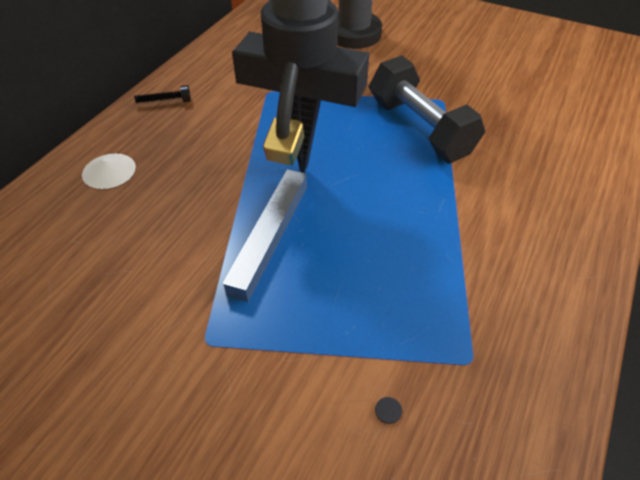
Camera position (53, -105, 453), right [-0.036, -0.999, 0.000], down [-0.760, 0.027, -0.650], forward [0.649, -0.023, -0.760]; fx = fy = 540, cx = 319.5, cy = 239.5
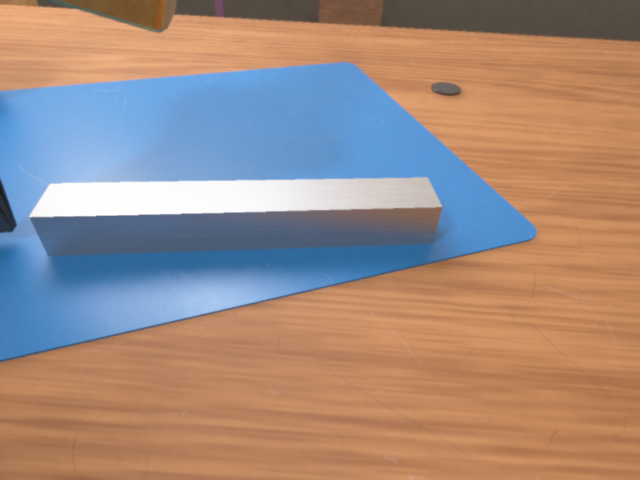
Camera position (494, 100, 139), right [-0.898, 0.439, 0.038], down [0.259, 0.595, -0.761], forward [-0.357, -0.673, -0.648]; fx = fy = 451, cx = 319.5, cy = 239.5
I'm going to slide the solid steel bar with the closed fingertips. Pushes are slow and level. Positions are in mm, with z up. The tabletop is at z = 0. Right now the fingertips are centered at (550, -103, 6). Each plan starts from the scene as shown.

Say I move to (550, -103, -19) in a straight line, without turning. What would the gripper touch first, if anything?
The table

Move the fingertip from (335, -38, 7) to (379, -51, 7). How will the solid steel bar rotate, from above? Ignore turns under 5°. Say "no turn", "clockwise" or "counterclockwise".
no turn

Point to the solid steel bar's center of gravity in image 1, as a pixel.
(269, 230)

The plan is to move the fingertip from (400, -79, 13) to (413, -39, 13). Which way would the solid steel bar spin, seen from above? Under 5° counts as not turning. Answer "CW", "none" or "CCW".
CW

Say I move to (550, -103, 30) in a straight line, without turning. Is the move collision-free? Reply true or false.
true

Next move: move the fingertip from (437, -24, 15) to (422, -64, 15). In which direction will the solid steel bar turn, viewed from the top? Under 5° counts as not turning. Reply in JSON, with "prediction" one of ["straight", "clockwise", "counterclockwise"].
{"prediction": "counterclockwise"}

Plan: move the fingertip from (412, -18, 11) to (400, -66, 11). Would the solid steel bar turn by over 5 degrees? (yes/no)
yes

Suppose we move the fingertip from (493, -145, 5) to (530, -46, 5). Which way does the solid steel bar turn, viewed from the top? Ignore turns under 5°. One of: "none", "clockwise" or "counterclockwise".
counterclockwise

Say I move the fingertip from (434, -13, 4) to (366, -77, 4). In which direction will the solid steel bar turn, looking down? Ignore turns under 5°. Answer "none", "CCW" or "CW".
CCW

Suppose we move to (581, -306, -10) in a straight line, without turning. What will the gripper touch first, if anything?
The table
